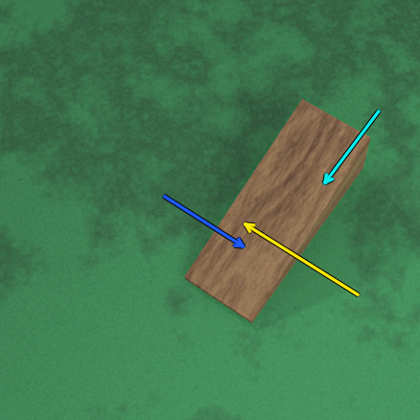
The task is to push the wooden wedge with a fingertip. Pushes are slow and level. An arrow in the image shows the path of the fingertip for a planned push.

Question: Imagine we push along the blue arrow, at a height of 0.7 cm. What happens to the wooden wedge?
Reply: It slides, and turns counterclockwise by about 20° (seen from above).
